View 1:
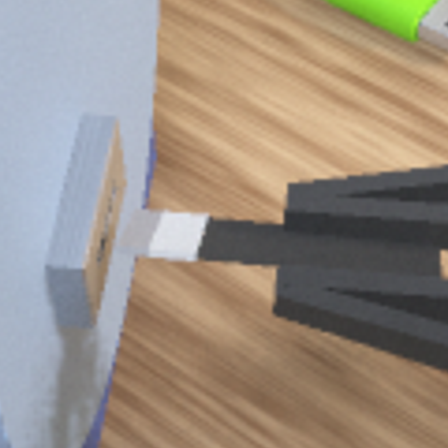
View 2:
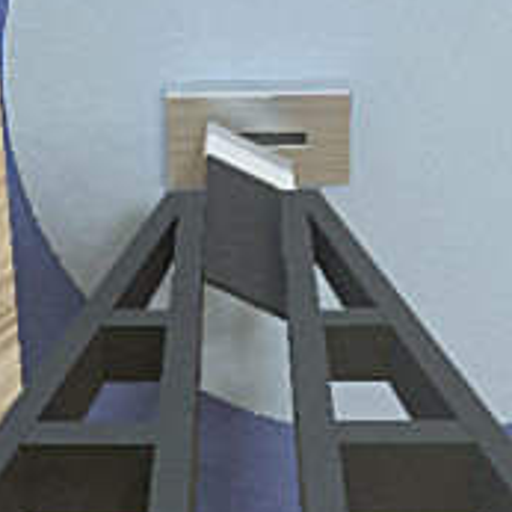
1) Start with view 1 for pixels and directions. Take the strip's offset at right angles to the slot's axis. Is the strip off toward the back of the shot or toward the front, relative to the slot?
Toward the front
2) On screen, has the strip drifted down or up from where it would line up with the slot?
Down
